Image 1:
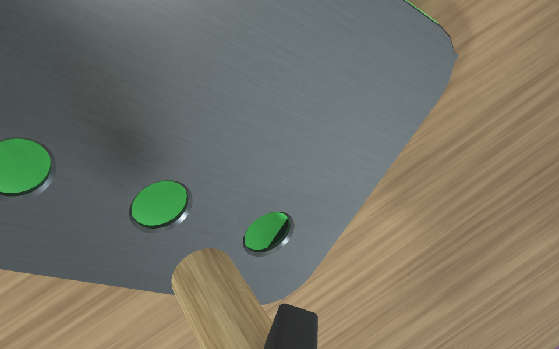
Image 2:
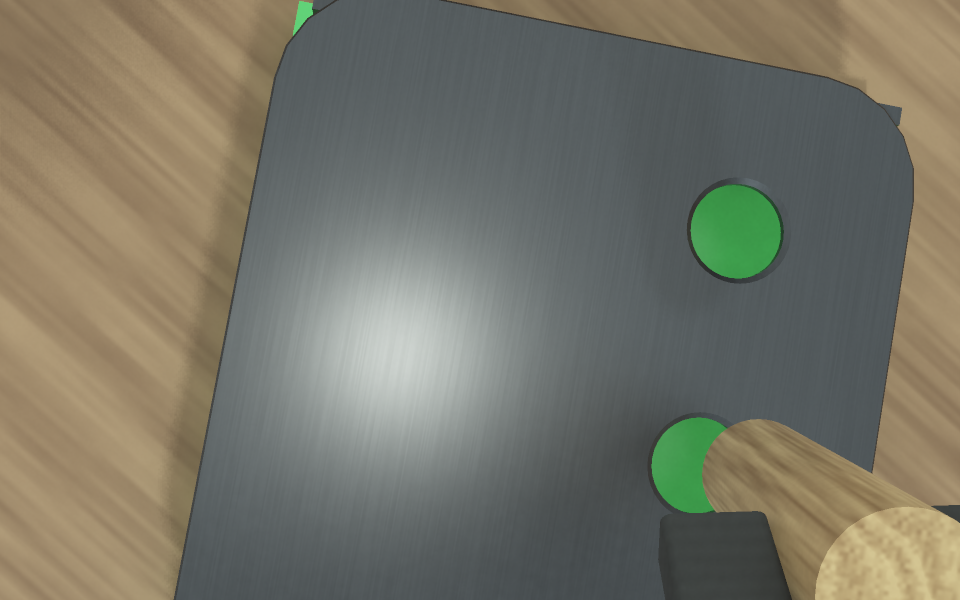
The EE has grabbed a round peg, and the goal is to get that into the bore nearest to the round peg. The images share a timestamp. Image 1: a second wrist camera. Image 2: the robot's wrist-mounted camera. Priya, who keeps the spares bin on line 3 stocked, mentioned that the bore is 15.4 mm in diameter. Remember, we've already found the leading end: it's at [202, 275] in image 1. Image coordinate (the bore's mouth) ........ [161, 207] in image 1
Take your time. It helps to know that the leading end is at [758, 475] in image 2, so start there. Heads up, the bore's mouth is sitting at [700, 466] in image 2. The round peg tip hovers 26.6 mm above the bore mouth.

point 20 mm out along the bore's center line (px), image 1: [187, 256]
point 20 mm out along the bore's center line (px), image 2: [741, 481]
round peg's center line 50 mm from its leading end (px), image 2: [887, 581]
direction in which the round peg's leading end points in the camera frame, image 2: [0.04, -0.02, 1.00]
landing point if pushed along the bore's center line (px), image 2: [702, 455]
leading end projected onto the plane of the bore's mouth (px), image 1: [167, 208]

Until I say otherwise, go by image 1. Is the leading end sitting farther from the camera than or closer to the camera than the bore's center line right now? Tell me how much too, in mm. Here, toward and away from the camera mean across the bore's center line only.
farther, 1 mm

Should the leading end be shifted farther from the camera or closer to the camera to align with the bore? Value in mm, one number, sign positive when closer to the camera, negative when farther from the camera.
1

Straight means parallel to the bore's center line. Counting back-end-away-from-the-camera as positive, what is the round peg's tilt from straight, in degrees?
-8 degrees
